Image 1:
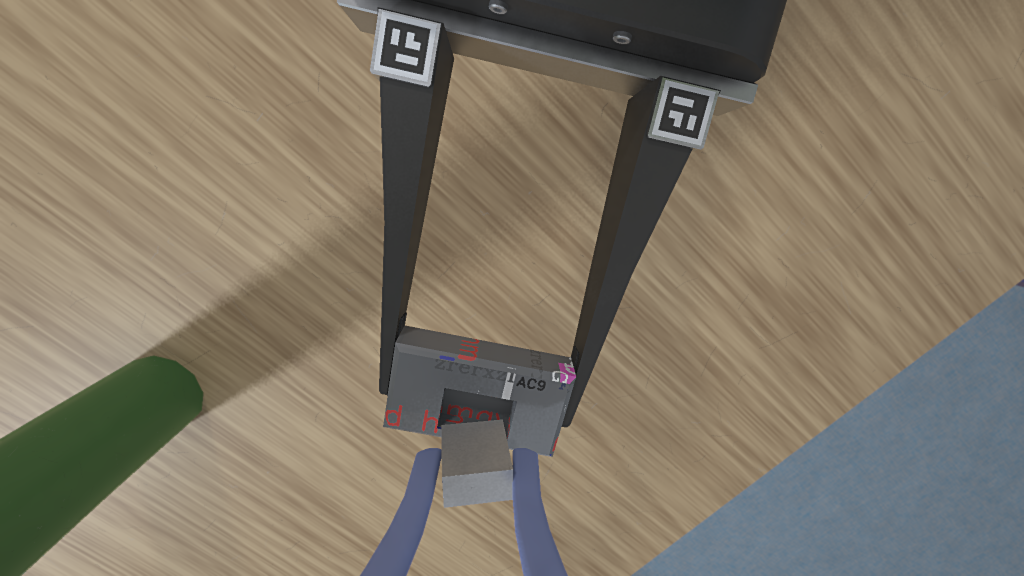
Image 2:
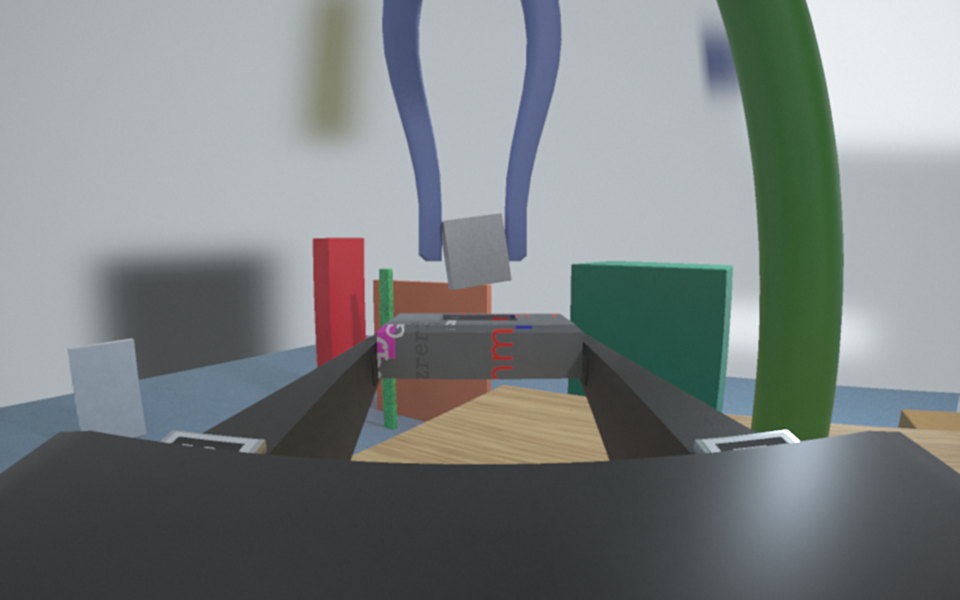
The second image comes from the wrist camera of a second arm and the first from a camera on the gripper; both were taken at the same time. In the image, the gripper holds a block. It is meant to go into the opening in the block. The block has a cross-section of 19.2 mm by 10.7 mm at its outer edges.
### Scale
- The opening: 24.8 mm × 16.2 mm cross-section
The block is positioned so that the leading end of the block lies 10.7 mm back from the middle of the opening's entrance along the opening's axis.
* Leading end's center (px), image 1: (472, 436)
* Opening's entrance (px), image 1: (476, 415)
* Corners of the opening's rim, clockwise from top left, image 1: (444, 387), (517, 401), (507, 441), (436, 428)
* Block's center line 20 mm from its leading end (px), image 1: (477, 483)
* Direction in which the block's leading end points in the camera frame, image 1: [-0.15, -0.35, 0.92]
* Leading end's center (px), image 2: (479, 284)
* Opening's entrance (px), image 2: (478, 317)
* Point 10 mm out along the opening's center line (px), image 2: (478, 287)
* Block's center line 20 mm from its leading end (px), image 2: (470, 224)
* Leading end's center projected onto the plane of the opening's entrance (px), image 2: (479, 317)
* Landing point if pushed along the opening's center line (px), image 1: (475, 416)
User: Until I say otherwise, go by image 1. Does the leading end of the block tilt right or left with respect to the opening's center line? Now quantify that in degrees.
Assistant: Left, 8.5°
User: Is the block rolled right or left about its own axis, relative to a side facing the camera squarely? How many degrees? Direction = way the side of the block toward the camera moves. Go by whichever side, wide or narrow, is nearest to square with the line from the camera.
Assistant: Right, 3.3°
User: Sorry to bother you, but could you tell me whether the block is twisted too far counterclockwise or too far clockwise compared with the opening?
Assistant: Counterclockwise
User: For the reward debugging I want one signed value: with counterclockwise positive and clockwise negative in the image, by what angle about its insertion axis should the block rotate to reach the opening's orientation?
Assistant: -12.1°
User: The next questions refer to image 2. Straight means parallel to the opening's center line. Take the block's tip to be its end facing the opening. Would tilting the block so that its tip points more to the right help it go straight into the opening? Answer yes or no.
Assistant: no
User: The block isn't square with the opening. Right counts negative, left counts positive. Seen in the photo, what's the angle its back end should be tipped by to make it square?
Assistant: -8.5°
